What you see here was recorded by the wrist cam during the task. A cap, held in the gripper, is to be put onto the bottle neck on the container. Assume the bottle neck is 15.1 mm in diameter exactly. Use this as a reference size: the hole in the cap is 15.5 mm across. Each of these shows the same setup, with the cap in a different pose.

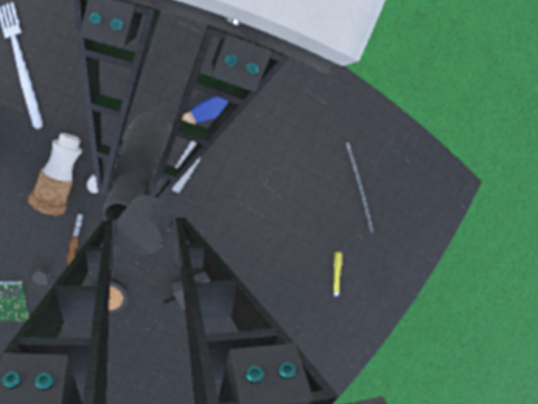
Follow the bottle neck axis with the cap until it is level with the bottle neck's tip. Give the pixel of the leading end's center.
(152,210)

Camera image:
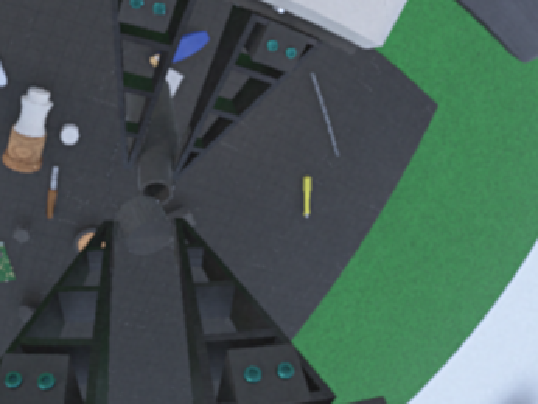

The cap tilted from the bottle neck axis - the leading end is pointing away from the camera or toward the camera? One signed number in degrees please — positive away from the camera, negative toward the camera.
0.0

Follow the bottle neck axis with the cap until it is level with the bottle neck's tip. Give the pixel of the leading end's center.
(137,191)
